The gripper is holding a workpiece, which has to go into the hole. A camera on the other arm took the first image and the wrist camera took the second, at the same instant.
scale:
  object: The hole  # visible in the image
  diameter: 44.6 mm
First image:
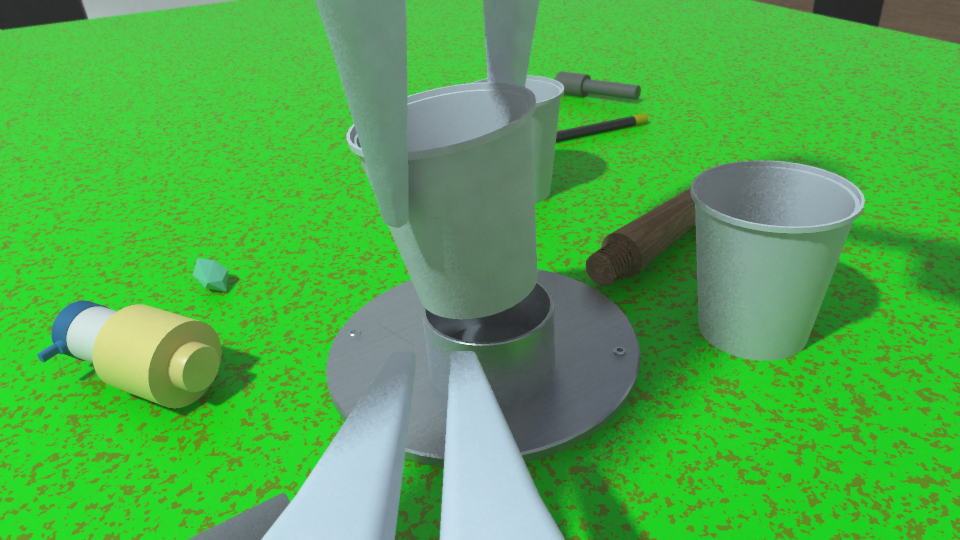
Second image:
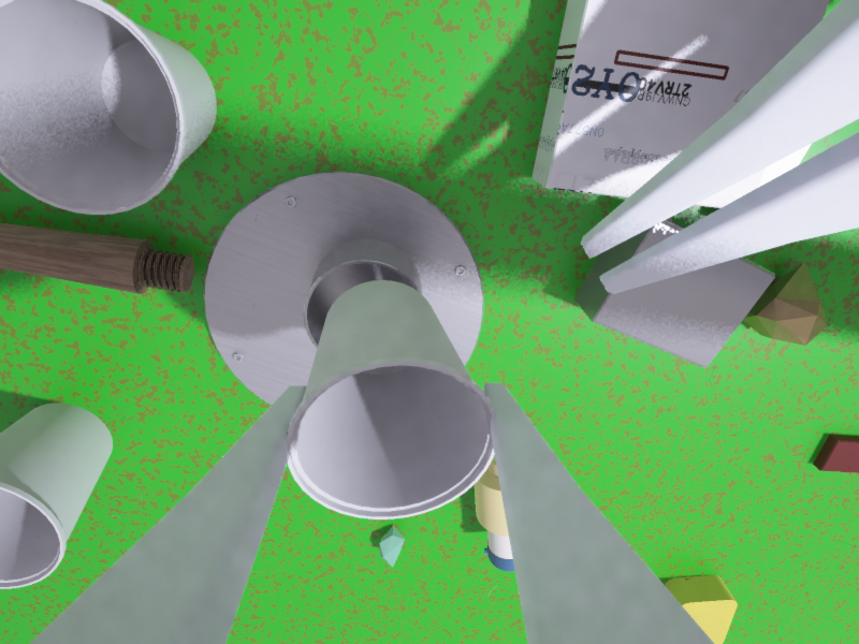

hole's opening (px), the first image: [487, 304]
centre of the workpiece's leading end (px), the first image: [478, 283]
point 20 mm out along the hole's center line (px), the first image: [484, 256]
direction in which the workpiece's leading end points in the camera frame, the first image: [0.19, 0.84, 0.50]
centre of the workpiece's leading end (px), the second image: [381, 330]
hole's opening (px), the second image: [365, 318]
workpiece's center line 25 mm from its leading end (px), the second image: [385, 370]
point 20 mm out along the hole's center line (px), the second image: [363, 342]
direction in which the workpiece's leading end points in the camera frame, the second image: [-0.14, -0.52, 0.84]
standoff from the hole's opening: 13 mm
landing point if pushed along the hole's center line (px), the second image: [381, 315]
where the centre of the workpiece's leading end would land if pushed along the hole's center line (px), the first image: [480, 314]
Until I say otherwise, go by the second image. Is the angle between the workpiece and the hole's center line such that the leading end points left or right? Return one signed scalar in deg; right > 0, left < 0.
-4.3
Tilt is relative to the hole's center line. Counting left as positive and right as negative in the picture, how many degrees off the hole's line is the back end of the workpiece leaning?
-4.3°
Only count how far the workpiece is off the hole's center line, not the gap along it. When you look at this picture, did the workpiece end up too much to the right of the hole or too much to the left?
right
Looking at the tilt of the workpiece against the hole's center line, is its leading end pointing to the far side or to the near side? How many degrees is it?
5.4° to the near side
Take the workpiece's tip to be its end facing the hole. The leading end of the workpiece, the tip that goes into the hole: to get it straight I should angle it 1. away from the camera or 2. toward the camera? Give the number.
1
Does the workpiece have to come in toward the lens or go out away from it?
out
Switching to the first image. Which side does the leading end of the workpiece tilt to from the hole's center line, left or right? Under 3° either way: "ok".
right
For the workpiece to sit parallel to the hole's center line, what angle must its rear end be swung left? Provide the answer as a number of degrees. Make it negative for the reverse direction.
-6.9
